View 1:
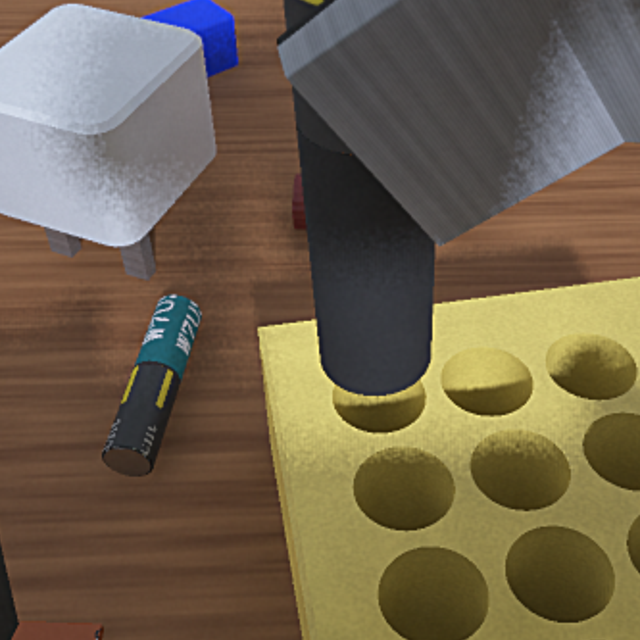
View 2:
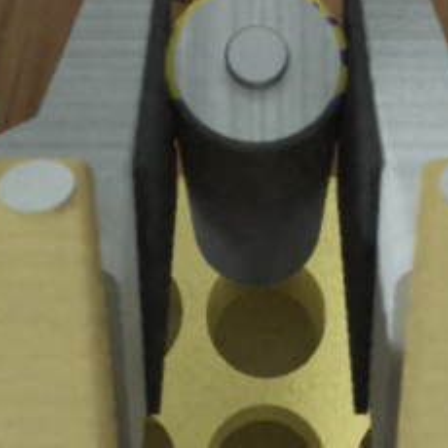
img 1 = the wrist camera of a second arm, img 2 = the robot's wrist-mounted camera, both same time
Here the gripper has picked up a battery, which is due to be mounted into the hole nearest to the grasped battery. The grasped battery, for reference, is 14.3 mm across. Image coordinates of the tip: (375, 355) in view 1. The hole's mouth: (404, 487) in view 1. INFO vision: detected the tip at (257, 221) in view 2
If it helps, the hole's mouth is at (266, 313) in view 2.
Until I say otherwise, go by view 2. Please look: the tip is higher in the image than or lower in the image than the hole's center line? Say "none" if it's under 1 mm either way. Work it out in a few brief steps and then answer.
Tip at (257, 221), hole at (266, 313)
Gap along the axis ≈ 32.7 mm
Pushed straight in, it lands at (256, 271)
Its miss has a component of 42.6 px toward the top of the picture
Scale that way ≈ 7.83 px/mm
Offset = 42.6 / 7.83 = 5.4 mm
=> higher
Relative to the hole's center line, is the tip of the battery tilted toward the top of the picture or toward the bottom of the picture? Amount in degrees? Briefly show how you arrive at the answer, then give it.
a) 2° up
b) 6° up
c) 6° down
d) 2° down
Tip at (257, 221)
50 mm back along its center line: (257, 60)
If it were straight, that would be at (257, 86)
The difference has a component of 26.4 px toward the top of the picture
At about 12.6 px/mm, that's 26.4 / 12.6 = 2.1 mm
Its rear end leans asin(2.1 / 50) = 2° that way, so its tip points toward the bottom of the picture
=> d
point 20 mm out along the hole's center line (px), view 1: (410, 405)
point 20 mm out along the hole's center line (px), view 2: (267, 289)
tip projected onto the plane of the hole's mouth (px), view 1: (371, 499)
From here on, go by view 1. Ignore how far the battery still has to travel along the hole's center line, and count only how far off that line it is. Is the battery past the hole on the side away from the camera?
No
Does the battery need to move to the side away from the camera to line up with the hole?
Yes
